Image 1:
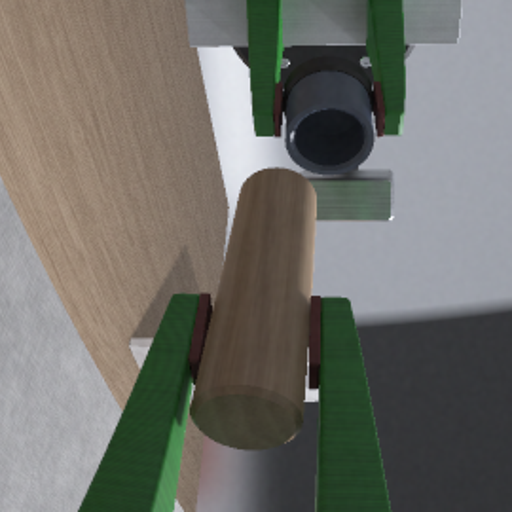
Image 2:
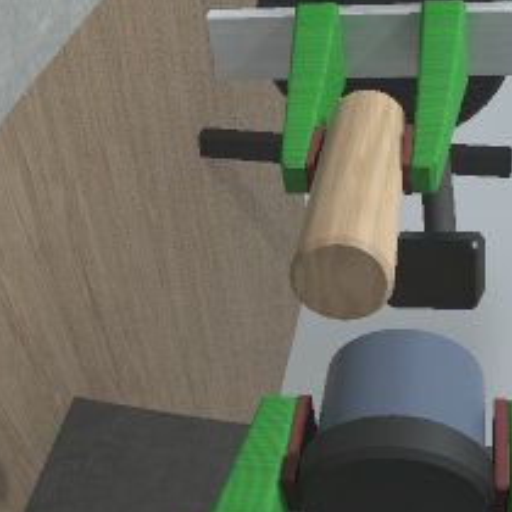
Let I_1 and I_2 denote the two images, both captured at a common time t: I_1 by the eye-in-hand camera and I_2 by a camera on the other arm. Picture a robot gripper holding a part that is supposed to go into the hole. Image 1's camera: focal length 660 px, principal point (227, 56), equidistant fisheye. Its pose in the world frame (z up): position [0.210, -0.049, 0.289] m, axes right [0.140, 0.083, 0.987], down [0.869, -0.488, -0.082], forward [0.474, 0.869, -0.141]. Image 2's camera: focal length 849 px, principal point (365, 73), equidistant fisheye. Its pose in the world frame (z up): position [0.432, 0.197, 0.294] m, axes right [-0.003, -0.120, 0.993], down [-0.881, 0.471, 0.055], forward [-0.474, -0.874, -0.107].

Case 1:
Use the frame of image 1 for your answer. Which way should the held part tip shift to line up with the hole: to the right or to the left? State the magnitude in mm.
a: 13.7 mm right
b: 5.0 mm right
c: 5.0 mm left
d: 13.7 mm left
a
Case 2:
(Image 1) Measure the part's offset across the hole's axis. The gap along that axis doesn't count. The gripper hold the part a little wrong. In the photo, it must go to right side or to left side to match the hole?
Right side
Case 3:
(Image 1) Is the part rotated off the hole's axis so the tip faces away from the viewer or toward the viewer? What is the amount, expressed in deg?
away, 6.3°
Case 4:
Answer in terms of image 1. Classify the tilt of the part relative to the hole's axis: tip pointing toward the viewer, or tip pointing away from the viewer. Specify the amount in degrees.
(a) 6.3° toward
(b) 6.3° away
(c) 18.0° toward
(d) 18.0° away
b
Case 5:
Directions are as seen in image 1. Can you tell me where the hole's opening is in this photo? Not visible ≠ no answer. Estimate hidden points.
(329, 140)
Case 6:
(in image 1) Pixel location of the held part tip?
(278, 197)
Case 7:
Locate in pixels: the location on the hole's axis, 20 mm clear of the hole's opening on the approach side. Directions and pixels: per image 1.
(331, 185)
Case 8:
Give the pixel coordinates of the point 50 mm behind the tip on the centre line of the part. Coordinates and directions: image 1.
(258, 340)
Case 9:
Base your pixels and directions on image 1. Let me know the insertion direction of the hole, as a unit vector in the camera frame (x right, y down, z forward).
[0.11, -0.49, 0.87]
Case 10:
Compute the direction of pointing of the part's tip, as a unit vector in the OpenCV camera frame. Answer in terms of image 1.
[0.14, -0.39, 0.91]
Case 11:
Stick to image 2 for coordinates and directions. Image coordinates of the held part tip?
(340, 282)
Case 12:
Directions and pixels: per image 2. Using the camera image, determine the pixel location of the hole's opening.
(405, 382)
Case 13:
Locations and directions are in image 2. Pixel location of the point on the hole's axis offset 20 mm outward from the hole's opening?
(412, 300)
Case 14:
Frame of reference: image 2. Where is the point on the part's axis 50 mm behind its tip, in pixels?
(362, 160)
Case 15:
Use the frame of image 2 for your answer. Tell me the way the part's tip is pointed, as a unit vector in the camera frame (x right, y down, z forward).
[-0.08, 0.37, -0.93]
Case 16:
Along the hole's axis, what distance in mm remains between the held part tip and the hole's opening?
25.0 mm
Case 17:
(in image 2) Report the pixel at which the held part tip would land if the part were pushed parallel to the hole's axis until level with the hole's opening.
(322, 381)
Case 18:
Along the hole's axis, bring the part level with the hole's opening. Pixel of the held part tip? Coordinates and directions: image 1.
(282, 140)
